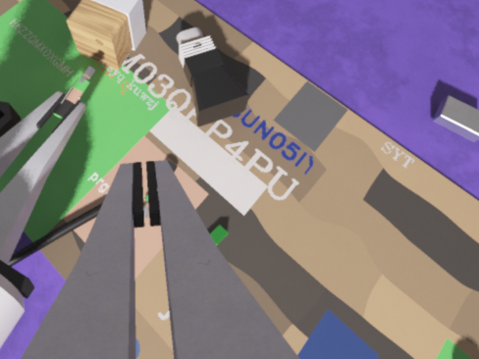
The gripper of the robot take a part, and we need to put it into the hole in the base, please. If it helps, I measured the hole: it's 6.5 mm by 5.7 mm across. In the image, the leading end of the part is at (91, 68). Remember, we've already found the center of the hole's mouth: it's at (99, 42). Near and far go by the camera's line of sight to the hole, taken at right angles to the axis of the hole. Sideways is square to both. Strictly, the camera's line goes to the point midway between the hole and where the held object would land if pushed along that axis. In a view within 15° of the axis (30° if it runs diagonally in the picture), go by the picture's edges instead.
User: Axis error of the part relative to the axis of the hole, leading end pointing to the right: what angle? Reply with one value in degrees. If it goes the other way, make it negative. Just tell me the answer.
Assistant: 0

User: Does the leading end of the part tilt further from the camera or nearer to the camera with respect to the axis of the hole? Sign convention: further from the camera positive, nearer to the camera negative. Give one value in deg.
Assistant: 0

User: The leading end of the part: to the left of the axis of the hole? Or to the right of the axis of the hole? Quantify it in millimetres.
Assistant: right, 6 mm

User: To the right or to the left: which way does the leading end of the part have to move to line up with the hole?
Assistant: left

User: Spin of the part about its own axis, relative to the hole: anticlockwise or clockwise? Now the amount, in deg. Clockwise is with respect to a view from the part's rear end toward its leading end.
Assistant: Hard to tell from this view: somewhere between 19 degrees clockwise and 34 degrees anticlockwise. A closer look or another angle would help.

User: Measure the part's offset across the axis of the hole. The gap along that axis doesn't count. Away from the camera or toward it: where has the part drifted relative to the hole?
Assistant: Toward it

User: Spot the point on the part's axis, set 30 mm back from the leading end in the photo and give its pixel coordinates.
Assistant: (65, 106)

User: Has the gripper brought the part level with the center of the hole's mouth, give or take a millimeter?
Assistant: no

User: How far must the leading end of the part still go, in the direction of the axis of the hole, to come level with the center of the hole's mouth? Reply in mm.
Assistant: 20 mm

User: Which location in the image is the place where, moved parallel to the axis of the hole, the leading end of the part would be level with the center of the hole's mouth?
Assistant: (107, 45)

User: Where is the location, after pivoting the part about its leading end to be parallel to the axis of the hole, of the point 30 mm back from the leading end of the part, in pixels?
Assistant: (65, 106)
